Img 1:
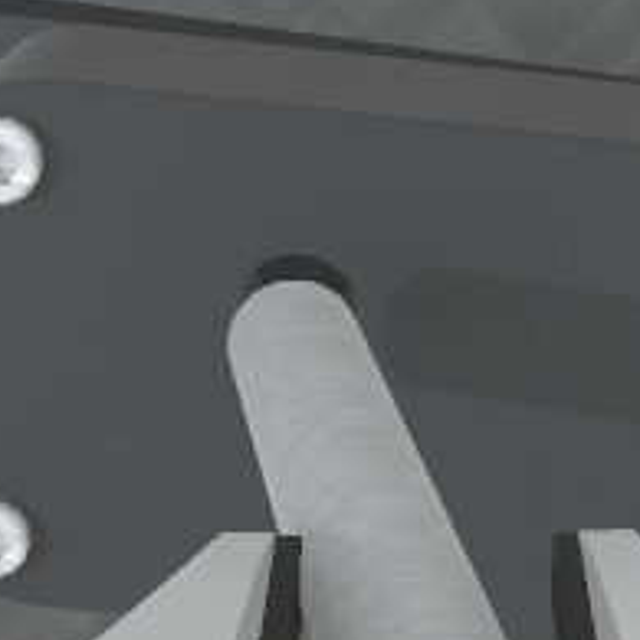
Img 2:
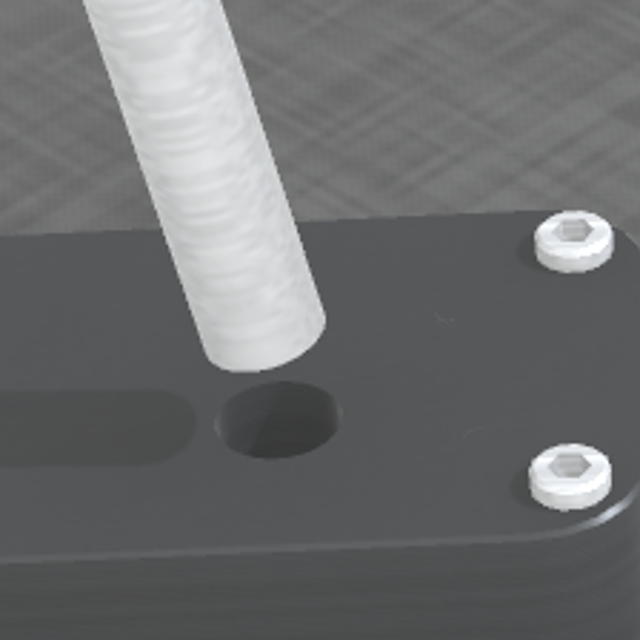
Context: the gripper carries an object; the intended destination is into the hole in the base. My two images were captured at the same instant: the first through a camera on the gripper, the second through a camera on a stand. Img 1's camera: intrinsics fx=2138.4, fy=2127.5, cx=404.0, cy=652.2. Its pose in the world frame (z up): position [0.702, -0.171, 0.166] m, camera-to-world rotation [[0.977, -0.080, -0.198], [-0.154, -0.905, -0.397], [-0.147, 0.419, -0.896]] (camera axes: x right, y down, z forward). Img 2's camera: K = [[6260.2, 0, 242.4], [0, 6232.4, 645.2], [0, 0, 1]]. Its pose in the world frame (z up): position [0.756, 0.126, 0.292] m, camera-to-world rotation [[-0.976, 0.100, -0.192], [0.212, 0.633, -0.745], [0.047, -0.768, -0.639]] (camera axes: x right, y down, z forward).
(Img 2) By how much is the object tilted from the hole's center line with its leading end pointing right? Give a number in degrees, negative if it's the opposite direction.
10

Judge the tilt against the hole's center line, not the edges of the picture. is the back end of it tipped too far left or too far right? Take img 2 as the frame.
left

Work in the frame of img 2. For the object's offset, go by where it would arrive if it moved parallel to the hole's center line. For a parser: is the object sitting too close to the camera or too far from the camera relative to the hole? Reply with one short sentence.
It is too close to the camera.

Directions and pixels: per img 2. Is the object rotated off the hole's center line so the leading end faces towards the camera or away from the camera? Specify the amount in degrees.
1° towards
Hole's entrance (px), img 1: (296, 317)
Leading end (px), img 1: (293, 343)
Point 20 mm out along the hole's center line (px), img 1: (279, 415)
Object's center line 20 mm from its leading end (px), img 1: (336, 457)
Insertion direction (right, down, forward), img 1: [0.01, -0.44, 0.90]
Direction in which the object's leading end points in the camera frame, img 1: [-0.17, -0.45, 0.88]
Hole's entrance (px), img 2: (278, 419)
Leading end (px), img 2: (264, 332)
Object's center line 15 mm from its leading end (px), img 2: (205, 158)
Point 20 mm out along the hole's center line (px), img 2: (251, 186)
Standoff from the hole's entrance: 8 mm
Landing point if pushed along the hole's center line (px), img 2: (275, 426)
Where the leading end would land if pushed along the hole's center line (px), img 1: (300, 307)

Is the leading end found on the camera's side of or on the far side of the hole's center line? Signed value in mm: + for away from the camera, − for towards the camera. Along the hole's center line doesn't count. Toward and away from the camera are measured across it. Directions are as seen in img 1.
-1
